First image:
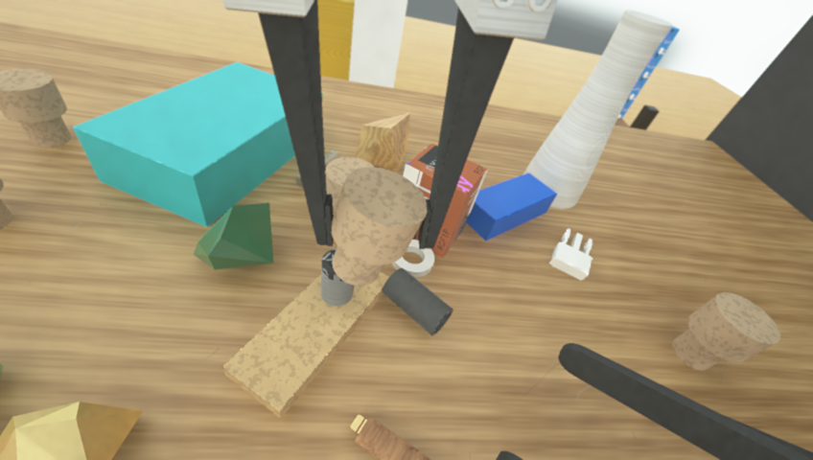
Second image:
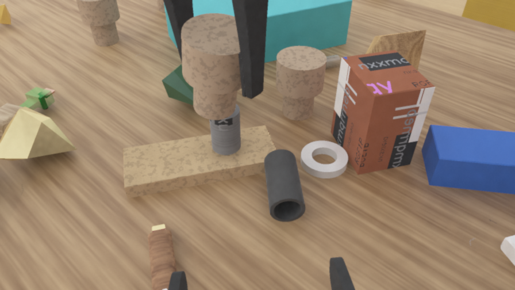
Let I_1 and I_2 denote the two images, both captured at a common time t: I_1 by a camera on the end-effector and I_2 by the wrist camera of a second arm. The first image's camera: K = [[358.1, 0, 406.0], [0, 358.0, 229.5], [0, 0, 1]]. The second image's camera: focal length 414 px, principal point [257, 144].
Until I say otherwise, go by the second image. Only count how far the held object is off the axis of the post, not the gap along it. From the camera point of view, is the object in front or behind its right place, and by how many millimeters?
In front, 15 mm
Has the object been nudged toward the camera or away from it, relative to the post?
Toward it
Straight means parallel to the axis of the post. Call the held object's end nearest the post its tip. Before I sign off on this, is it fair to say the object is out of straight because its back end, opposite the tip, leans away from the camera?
No
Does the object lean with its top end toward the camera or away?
toward
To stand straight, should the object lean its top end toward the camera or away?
away
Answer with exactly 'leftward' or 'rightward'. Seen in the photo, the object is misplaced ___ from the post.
leftward
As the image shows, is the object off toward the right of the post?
No
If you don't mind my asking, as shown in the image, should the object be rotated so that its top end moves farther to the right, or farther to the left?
Its top end should move 6° farther to the left.
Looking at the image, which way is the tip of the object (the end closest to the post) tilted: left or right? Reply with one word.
left
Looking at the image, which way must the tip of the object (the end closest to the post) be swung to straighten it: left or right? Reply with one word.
right
